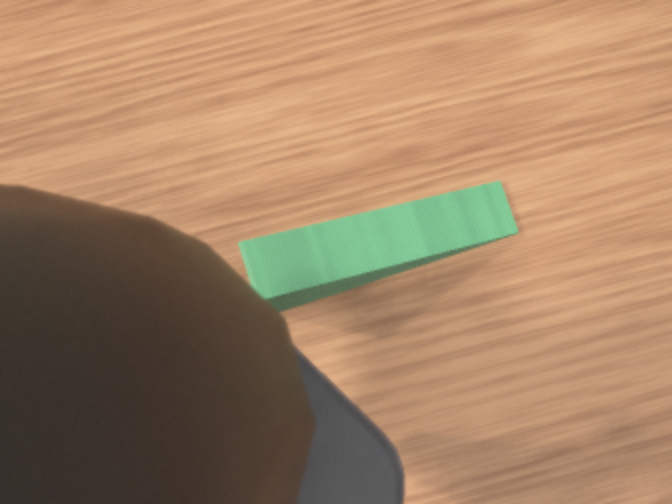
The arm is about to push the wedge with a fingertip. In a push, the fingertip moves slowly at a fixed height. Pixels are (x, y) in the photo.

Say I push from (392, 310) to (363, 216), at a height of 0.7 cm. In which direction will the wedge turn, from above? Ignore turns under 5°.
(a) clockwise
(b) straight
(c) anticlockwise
c

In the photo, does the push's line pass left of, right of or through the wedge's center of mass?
Right of it

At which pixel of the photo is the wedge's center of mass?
(349, 253)

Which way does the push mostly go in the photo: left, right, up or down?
up
